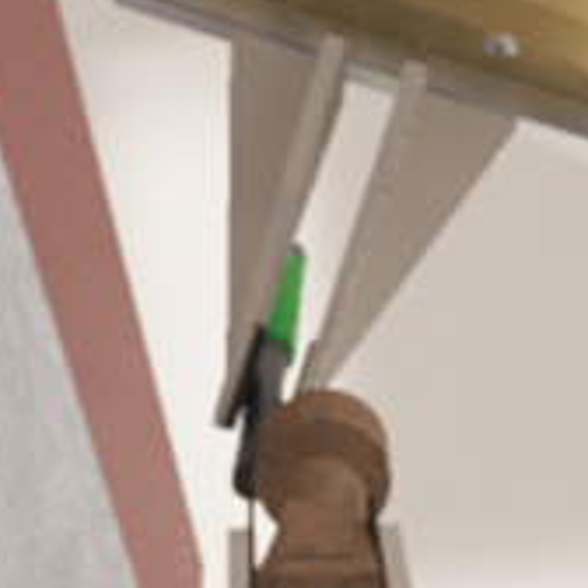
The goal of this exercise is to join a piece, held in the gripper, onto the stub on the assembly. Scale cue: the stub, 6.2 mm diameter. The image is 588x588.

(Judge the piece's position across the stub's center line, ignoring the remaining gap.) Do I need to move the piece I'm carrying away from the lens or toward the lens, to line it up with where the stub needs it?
I need to move it away from the lens.
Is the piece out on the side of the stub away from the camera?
No
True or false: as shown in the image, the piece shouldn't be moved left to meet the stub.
False
